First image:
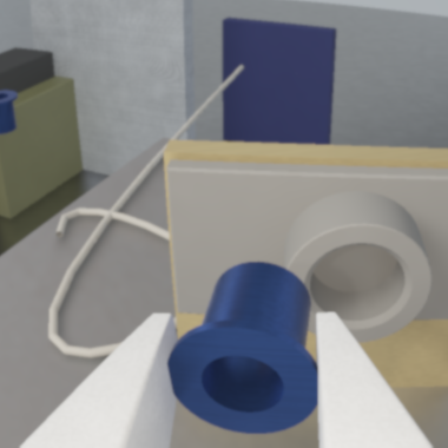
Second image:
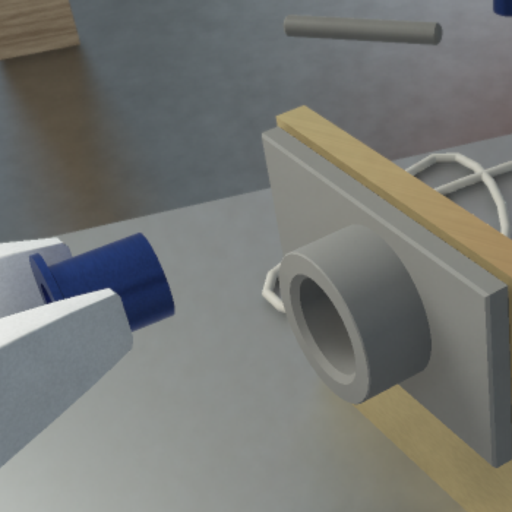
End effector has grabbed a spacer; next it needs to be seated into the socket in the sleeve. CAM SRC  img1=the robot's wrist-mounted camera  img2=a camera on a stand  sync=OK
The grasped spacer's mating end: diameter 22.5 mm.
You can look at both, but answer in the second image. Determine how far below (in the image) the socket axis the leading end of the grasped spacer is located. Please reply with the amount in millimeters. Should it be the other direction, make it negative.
-30.4
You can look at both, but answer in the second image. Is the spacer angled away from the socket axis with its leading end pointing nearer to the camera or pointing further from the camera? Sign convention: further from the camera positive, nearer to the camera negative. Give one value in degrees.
-4
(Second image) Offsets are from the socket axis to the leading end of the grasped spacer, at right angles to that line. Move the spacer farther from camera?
No
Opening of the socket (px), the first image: [358, 288]
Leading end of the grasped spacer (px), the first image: [261, 301]
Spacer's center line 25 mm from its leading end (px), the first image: [243, 379]
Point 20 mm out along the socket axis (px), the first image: [364, 334]
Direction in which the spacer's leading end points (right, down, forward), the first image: [0.11, -0.38, 0.92]
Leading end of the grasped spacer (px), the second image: [156, 274]
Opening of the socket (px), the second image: [322, 329]
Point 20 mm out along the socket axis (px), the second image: [254, 362]
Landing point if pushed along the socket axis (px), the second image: [260, 228]
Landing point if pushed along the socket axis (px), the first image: [267, 231]
